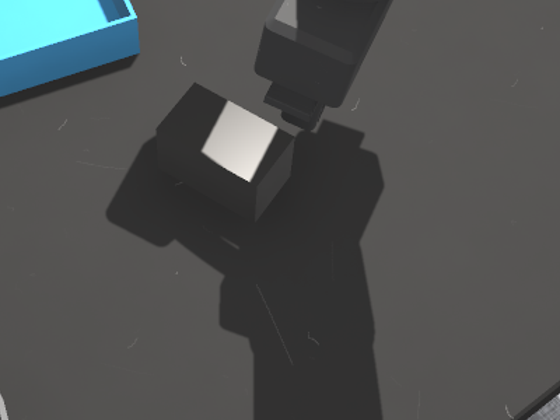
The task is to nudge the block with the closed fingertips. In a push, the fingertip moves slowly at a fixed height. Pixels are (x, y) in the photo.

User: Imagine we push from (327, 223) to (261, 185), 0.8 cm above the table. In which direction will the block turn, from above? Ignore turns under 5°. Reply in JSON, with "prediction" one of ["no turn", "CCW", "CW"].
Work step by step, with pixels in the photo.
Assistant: In the photo, it goes mostly left.
The center of mass is at (224, 152). Projected to the push's height, it's at (224, 164).
The push's line passes through the center of mass.
Pushing left, through the center of mass, slides it with almost no turn.
Answer: {"prediction": "no turn"}
